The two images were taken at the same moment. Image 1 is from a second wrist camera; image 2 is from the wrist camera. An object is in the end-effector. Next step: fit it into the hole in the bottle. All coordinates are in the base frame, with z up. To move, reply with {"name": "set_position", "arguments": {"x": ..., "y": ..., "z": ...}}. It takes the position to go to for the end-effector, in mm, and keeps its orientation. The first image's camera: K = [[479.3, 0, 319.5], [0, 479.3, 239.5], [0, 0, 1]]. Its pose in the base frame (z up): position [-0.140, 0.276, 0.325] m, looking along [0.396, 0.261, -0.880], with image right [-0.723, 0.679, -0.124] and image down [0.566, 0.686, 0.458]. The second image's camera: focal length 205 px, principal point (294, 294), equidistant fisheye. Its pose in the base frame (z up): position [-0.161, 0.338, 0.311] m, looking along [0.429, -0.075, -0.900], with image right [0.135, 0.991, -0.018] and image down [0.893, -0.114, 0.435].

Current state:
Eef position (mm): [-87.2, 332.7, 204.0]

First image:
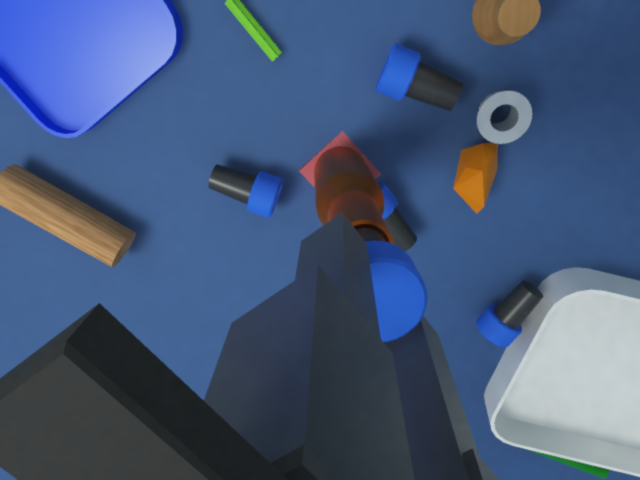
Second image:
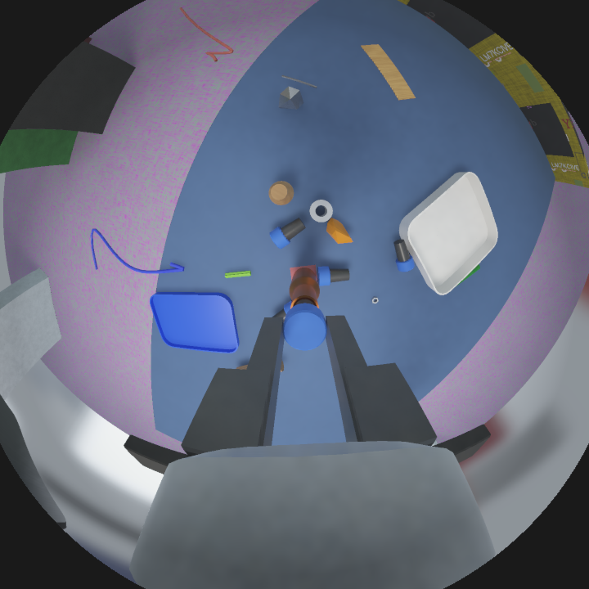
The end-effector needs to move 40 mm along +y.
{"name": "set_position", "arguments": {"x": -87.2, "y": 372.7, "z": 204.0}}
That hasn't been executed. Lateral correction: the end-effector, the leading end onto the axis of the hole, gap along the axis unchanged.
{"name": "set_position", "arguments": {"x": -87.1, "y": 332.7, "z": 204.0}}
